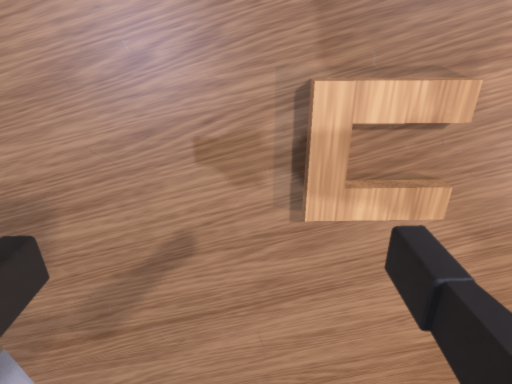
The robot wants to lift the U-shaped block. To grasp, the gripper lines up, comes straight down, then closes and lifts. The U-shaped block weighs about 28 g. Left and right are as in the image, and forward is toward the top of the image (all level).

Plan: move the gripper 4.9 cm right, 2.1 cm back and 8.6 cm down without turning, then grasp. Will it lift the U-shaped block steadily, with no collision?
No

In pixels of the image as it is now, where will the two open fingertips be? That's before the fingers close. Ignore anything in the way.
(241, 189) and (409, 185)

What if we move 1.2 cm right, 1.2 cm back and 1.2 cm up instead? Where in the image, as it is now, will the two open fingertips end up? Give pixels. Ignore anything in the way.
(78, 327) and (445, 316)

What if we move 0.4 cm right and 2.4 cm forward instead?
(32, 173) and (421, 164)

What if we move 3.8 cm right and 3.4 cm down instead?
(205, 198) and (456, 192)

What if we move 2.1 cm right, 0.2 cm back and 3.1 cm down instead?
(157, 207) and (412, 201)

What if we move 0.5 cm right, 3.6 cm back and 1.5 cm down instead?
(112, 315) and (368, 308)

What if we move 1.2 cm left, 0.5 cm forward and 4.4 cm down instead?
(74, 175) and (312, 169)
